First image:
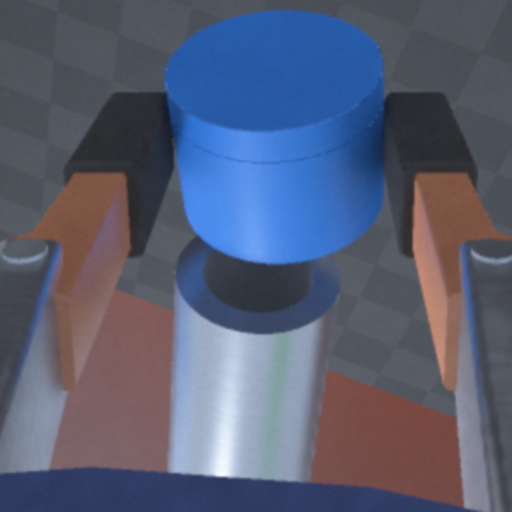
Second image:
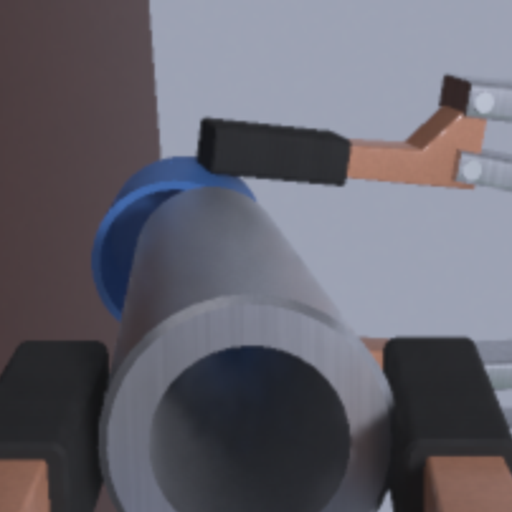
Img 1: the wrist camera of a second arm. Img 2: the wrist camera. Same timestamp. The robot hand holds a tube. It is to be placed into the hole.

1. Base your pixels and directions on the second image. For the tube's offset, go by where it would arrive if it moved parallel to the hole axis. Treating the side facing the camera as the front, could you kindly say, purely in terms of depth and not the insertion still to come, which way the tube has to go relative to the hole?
Toward the back
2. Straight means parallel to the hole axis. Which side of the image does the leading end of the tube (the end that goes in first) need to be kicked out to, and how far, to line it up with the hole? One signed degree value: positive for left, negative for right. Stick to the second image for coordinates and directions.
-2.7°
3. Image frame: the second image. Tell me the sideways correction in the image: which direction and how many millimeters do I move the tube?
Left, 6.4 mm
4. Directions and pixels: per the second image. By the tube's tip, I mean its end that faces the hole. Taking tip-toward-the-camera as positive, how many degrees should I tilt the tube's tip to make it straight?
8.8 degrees
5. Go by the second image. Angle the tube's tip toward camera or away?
toward
